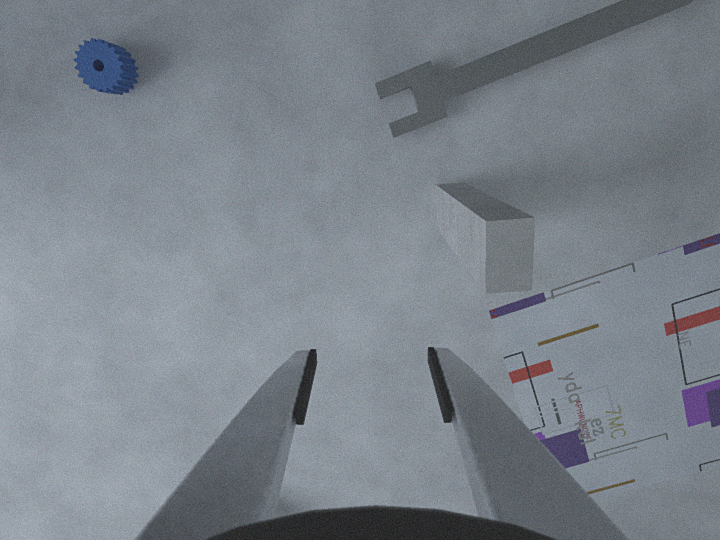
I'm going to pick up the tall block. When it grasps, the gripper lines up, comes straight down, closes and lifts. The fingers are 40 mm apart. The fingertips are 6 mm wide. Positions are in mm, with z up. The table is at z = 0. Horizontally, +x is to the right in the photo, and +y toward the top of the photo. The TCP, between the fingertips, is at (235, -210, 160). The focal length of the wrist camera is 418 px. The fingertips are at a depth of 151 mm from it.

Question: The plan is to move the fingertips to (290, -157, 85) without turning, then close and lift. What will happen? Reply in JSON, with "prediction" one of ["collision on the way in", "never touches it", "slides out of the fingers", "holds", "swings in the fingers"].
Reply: {"prediction": "never touches it"}

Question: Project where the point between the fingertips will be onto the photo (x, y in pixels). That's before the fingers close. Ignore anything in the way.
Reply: (483, 183)

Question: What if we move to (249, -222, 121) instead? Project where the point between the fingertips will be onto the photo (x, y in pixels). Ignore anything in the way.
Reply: (401, 336)

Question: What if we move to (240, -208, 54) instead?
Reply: (377, 263)
